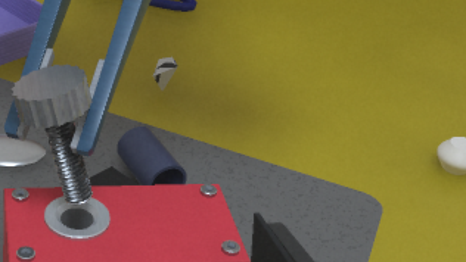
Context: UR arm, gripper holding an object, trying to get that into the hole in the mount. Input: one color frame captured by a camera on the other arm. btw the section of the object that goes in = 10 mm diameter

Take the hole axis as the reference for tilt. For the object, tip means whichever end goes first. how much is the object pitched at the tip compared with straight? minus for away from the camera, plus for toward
+4°
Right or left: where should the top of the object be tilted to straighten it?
right
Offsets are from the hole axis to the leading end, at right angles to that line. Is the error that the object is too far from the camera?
Yes
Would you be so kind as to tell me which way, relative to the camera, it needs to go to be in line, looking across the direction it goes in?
Toward the camera
